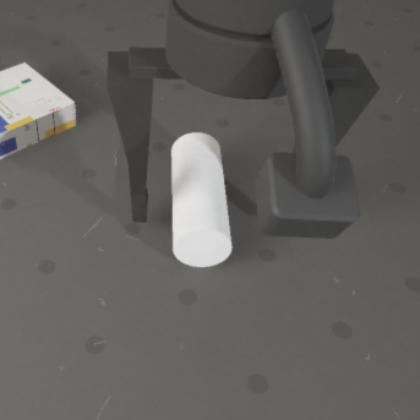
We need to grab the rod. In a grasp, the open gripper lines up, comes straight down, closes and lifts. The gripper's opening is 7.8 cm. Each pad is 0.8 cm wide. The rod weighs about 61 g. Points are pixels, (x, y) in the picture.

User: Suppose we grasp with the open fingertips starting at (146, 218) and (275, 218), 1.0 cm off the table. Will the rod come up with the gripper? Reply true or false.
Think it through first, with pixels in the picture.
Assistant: Way in: clear.
The fingers overlap it by 2.2 cm from their tips.
Width at the pads: 3.2 cm
Once gripped, the pads press on it head-on.
Weight: about 61 g
Center of mass: (198, 195), 1.4 cm horizontally from the middle of where it's gripped
The pads can hold that.
Answer: true
